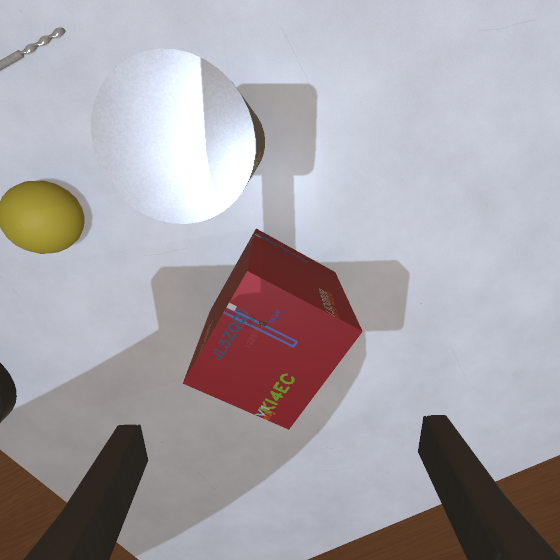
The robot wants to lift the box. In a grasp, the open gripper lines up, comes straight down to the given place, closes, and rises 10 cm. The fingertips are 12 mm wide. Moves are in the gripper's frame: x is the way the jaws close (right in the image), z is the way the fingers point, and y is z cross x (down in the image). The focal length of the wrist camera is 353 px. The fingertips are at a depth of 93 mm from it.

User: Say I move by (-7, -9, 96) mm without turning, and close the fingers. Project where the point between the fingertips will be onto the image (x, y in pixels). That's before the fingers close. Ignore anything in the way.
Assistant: (264, 277)

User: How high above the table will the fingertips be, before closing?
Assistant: 90 mm

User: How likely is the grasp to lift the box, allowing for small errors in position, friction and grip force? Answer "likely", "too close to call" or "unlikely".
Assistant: unlikely

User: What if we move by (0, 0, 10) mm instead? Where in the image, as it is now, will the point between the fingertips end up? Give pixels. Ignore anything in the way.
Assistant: (282, 412)

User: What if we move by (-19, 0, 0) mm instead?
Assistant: (209, 440)
